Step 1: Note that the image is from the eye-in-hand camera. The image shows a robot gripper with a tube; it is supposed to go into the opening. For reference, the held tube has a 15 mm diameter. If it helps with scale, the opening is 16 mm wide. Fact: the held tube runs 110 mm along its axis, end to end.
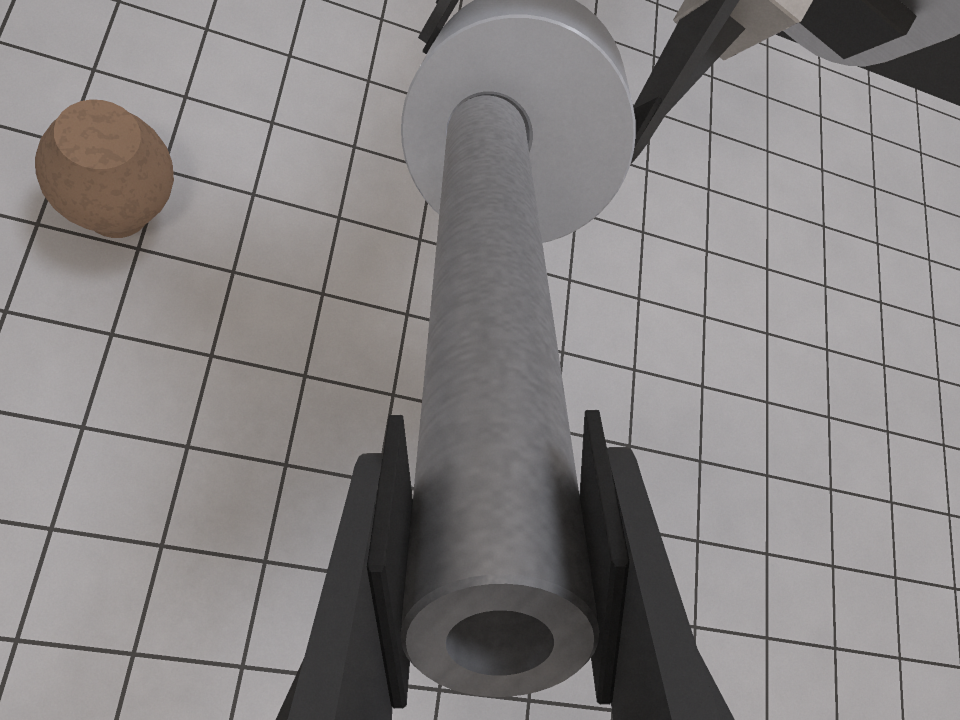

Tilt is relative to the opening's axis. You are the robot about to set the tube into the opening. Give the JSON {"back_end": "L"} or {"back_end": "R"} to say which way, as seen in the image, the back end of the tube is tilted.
{"back_end": "R"}
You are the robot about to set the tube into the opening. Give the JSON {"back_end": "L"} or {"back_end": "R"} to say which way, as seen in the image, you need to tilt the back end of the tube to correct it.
{"back_end": "L"}
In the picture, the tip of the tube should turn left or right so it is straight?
right
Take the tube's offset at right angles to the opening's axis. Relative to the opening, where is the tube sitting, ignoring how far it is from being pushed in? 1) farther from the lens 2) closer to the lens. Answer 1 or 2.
2
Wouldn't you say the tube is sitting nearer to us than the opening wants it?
Yes
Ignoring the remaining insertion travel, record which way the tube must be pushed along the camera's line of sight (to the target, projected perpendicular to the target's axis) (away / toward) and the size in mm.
Away, 2 mm
